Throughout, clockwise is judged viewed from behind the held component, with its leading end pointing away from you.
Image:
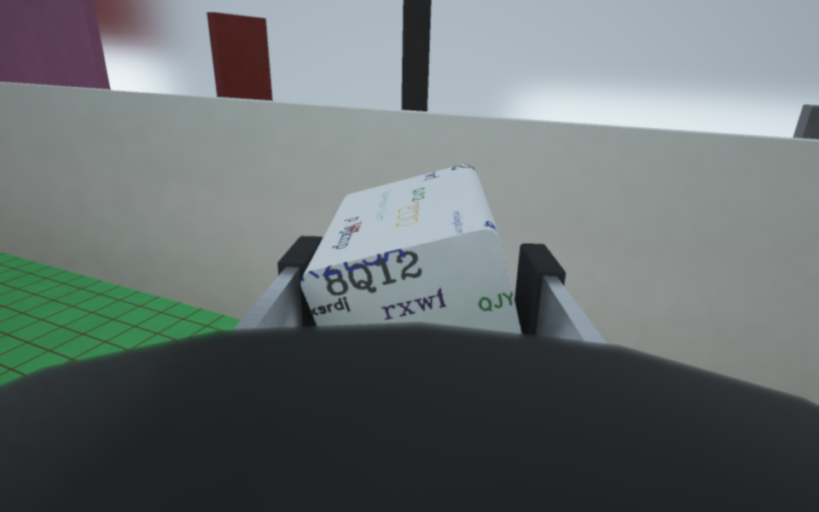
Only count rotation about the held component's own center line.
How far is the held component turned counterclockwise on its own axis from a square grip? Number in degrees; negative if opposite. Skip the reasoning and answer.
17
